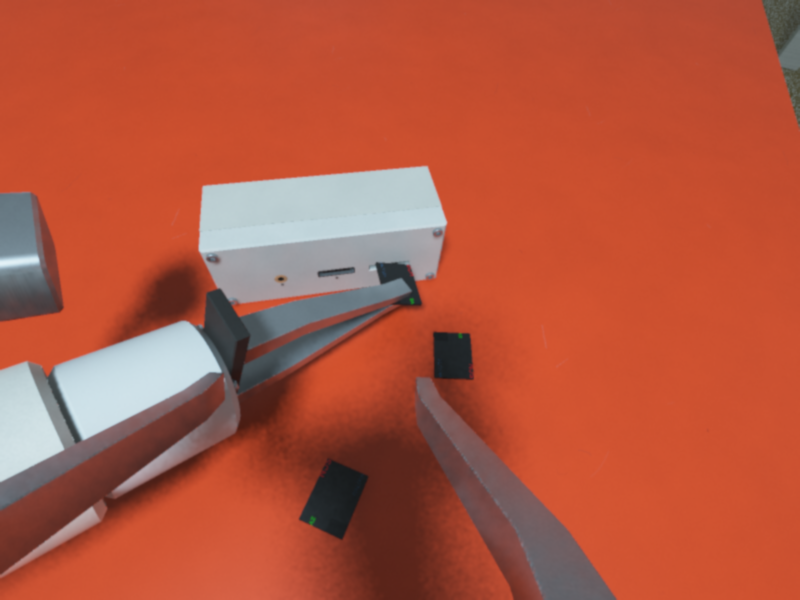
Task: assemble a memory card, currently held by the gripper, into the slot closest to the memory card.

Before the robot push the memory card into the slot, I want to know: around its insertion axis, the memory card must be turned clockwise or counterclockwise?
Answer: Counterclockwise

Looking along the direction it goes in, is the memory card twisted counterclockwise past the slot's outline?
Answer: No.

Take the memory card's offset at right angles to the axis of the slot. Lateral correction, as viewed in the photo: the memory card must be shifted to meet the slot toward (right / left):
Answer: Left

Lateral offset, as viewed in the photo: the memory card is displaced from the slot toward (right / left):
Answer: Right

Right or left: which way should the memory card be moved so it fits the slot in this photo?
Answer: left

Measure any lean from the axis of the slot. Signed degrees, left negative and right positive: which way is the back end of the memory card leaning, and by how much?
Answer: +2°

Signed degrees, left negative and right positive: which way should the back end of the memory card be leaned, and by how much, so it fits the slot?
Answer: -2°

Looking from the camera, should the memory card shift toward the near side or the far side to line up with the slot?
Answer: Far side

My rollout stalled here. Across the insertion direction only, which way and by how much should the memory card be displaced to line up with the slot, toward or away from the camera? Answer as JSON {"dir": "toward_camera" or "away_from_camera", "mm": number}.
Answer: {"dir": "away_from_camera", "mm": 3}
